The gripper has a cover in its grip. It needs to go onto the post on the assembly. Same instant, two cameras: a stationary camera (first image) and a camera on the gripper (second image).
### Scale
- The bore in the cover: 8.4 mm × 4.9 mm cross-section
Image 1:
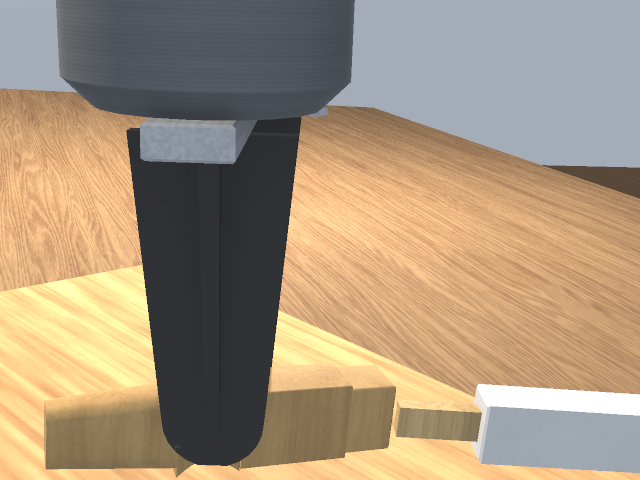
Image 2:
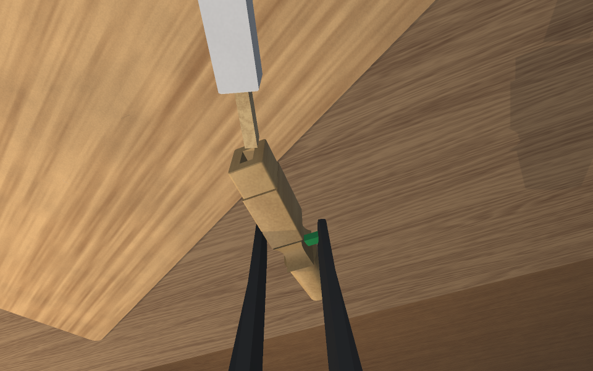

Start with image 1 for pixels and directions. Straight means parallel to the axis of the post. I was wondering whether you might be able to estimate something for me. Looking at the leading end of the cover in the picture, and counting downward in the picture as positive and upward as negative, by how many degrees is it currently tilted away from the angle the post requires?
-8°

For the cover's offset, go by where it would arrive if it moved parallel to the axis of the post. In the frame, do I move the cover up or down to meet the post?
down

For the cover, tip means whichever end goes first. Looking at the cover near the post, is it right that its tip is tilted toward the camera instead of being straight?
No

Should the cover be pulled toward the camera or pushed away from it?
pulled
